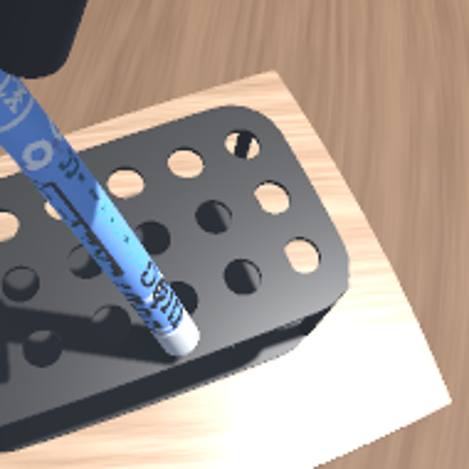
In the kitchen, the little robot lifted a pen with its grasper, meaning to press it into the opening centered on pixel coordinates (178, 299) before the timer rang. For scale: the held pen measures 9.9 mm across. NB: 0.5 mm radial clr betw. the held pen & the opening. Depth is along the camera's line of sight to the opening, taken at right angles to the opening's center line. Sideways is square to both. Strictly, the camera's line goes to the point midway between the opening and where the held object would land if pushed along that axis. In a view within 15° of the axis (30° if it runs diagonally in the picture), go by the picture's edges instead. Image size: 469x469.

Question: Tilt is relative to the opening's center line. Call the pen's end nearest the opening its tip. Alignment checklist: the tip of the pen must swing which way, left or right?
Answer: left

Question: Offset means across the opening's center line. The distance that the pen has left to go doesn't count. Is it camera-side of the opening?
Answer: Yes.

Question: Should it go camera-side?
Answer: No.

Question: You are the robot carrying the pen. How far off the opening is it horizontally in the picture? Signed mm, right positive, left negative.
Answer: +4 mm

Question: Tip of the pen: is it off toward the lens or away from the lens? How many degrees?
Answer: Toward the lens, 6°

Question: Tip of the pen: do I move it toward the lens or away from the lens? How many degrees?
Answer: Away from the lens, 6°

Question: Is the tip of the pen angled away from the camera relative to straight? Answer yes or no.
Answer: no
